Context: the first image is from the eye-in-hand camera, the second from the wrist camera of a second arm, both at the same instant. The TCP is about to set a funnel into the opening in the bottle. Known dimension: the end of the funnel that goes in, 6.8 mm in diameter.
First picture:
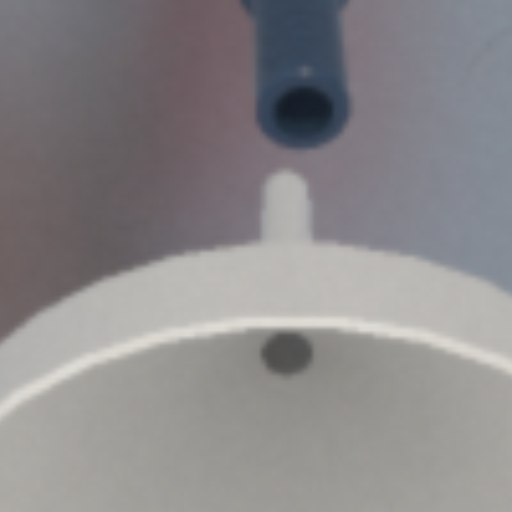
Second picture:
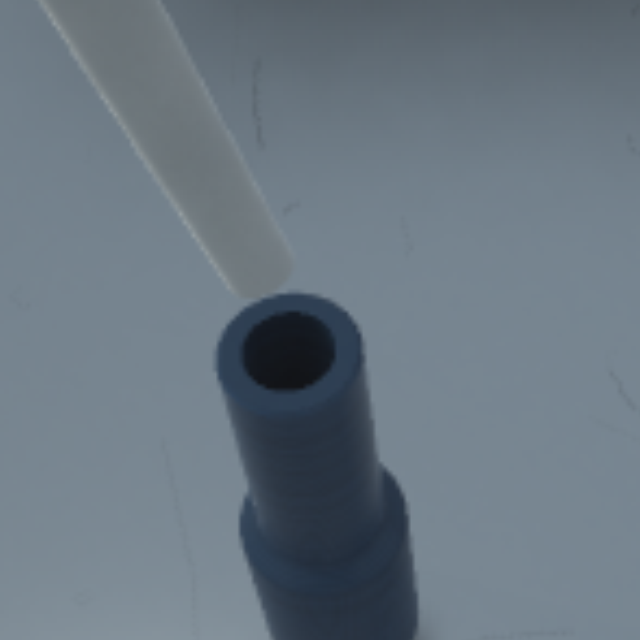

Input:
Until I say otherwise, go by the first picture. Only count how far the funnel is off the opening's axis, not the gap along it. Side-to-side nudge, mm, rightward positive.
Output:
3 mm
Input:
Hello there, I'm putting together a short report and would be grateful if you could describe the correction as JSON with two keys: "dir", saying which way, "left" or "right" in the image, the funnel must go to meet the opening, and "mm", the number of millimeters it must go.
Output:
{"dir": "right", "mm": 3}
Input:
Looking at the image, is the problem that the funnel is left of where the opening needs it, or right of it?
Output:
It's left of it.
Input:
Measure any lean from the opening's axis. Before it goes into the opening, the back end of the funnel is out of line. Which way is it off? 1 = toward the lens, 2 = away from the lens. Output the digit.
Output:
1
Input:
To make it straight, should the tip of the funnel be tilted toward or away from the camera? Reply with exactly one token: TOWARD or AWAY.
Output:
TOWARD
